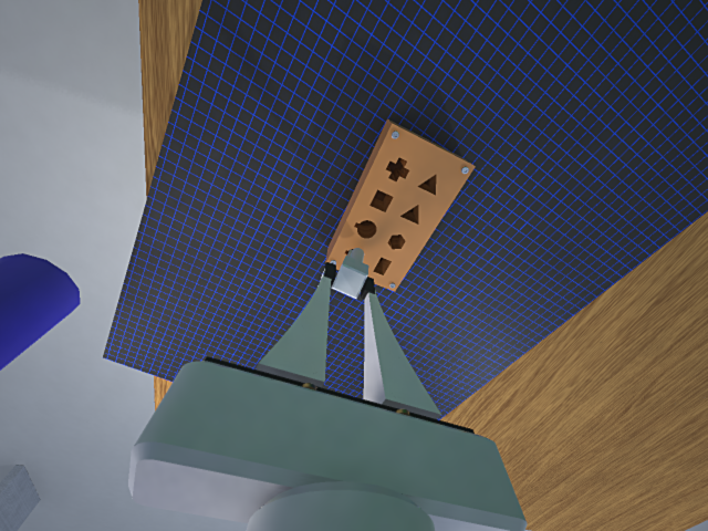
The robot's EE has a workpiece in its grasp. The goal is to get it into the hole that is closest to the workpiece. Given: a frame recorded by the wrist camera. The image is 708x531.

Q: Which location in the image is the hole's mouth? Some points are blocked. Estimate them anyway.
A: [353, 255]

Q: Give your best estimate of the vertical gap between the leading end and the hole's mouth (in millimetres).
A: 8.5 mm

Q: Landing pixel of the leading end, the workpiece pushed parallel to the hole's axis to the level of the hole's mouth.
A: [357, 249]

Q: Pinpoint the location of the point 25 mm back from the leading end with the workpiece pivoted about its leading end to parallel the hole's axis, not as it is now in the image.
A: [357, 270]

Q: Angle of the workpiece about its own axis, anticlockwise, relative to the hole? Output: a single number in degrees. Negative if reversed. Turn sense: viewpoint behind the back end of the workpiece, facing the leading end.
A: 1

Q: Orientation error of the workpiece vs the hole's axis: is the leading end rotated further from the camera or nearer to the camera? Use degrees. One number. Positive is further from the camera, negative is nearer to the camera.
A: 18

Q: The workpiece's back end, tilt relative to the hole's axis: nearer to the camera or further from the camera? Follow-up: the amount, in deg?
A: Nearer, 18°

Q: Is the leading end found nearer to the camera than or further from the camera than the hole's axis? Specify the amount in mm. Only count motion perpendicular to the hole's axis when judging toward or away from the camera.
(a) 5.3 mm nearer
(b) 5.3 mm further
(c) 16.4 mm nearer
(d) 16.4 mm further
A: a

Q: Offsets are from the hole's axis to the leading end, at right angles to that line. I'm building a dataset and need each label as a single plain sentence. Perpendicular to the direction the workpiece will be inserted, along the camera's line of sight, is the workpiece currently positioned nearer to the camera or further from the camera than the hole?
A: It is positioned nearer to the camera.
